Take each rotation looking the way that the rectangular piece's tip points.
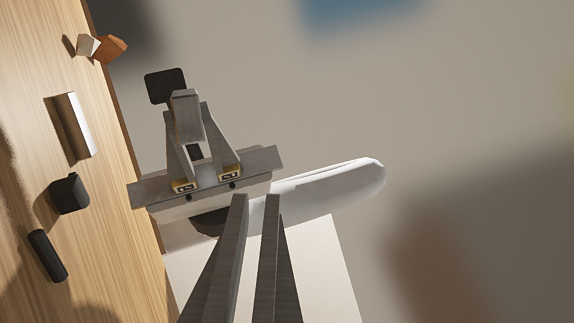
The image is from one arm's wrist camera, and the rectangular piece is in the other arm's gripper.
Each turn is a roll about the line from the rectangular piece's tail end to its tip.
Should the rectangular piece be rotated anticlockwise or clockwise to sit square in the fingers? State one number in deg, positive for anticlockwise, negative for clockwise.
-6

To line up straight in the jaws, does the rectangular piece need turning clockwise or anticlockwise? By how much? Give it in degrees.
clockwise, 6°
